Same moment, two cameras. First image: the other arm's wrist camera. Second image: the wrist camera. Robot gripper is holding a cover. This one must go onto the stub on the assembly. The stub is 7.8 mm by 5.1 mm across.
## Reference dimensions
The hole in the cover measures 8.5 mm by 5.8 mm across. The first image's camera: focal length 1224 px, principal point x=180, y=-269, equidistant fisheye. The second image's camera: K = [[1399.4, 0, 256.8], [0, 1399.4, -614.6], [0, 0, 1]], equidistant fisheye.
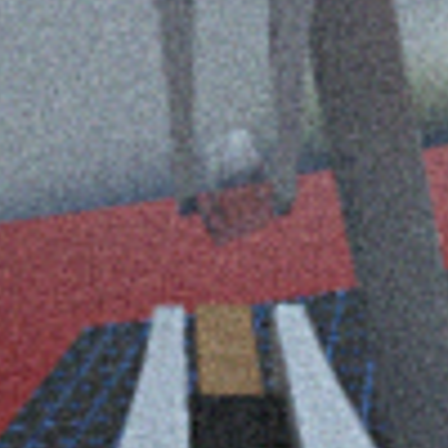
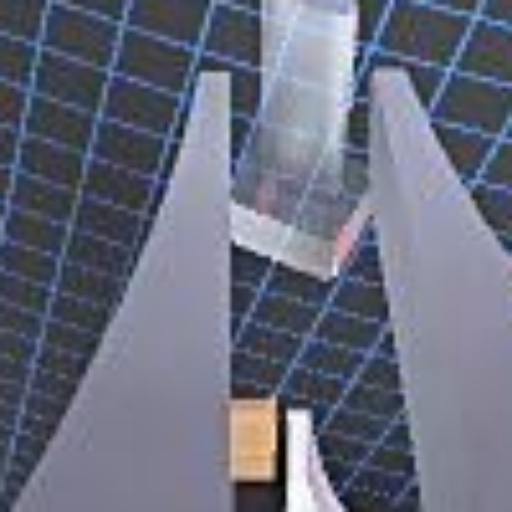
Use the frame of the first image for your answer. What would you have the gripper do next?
Tilt the cover's back end 3° toward the camera, pivoting on its leading end. Turn it 28° counterclockwise, as seen from its back end. Move the cover 5 mm left and 4 mm toward the camera. Then slide it straight on.
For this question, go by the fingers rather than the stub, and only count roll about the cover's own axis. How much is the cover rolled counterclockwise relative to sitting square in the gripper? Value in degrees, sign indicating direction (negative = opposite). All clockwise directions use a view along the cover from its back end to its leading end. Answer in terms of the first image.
-28
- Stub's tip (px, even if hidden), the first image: x=221, y=316
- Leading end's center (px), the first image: x=238, y=206
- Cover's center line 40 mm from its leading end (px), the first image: x=228, y=149
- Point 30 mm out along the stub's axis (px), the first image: x=213, y=239
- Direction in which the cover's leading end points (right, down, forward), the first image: [0.01, -0.06, -1.00]
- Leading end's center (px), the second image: x=297, y=224
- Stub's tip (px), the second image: x=250, y=405
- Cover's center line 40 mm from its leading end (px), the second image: x=308, y=27
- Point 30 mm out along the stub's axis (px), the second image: x=250, y=330
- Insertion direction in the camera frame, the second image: [0.00, 0.89, 0.45]
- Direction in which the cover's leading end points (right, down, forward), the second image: [-0.01, 0.91, 0.41]
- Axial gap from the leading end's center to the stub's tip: 55 mm
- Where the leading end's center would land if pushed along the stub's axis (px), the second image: x=287, y=384
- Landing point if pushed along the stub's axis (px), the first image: x=259, y=337
